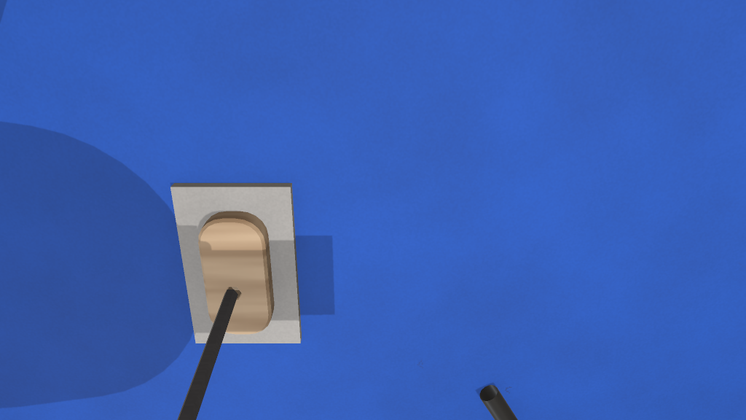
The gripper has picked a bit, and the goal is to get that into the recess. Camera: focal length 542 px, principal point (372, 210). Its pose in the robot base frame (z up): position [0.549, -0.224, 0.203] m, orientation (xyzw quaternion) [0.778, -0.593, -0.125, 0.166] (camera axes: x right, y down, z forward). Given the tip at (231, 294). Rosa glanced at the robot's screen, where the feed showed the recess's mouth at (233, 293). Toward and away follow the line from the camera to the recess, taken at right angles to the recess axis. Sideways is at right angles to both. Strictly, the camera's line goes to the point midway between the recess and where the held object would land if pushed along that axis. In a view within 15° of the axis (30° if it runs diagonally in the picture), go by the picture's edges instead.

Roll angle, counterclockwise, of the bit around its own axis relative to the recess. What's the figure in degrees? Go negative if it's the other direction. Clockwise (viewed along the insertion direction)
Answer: 0
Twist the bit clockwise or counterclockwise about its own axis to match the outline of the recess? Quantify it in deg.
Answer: 0°
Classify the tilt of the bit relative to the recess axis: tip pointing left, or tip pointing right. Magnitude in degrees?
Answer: 2° left
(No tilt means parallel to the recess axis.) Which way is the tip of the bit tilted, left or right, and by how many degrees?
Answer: Left, 2 degrees
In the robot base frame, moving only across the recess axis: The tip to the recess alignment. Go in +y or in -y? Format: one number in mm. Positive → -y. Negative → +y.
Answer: 0.3
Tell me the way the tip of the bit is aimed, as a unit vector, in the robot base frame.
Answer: [0.00, 0.04, -1.00]
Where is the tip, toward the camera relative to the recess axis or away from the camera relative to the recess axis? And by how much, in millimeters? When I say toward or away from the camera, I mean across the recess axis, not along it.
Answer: 0.8 mm toward
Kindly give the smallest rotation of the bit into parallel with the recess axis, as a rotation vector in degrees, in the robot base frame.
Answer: [-2, 0, 0]
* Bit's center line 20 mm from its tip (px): (215, 340)
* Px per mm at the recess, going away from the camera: 3.0
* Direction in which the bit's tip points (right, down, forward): [-0.04, -0.42, 0.91]
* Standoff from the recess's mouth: 1.9 mm
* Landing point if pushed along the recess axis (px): (232, 290)
